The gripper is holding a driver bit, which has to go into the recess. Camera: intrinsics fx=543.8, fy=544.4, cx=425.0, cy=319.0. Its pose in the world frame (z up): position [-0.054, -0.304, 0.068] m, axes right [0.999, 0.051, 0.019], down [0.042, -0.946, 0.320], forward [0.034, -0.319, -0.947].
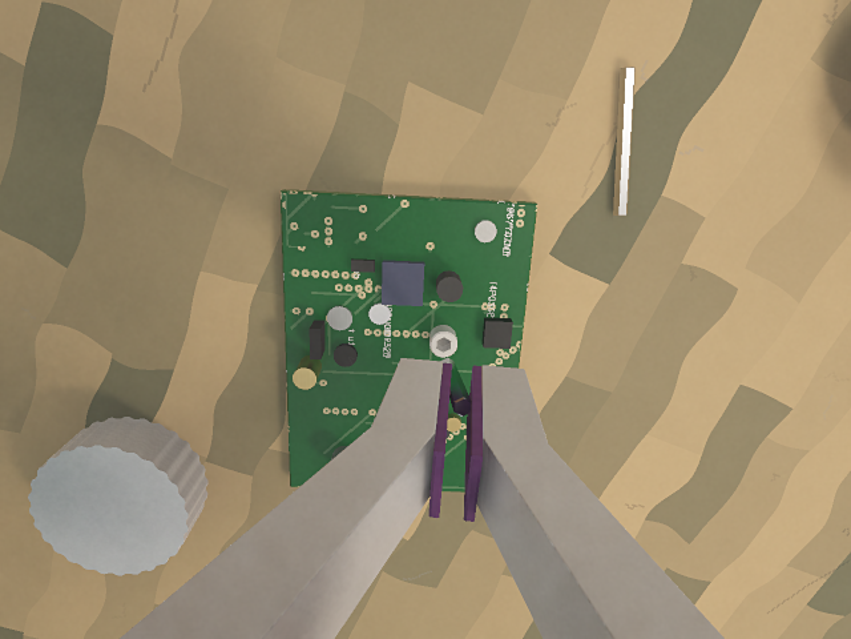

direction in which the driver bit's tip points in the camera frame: [-0.04, -0.13, 0.99]
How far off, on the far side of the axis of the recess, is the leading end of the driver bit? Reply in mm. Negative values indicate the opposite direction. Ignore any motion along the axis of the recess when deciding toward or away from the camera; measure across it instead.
0.4
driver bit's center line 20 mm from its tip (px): [455, 386]
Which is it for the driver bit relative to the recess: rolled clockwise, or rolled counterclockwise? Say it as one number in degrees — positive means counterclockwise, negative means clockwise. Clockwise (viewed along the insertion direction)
-1
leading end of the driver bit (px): [447, 364]
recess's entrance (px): [443, 344]
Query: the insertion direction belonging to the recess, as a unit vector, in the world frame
[0.00, 0.00, -1.00]
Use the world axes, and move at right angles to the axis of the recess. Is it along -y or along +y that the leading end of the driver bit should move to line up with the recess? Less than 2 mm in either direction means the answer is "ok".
ok
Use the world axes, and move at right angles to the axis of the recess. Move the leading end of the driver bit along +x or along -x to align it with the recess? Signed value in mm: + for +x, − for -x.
-0.3
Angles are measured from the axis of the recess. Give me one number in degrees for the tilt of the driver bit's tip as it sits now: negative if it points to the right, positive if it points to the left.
+3°
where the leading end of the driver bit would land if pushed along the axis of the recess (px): [444, 346]
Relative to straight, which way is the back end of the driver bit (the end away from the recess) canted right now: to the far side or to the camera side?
Camera side
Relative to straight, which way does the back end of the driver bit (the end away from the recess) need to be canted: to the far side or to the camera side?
Far side
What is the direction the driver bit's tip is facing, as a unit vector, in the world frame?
[-0.01, -0.19, -0.98]
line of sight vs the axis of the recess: 22 degrees
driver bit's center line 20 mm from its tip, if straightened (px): [452, 404]
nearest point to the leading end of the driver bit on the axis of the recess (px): [446, 363]
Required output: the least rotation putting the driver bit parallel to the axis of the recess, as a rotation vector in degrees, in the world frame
[11, -1, 0]
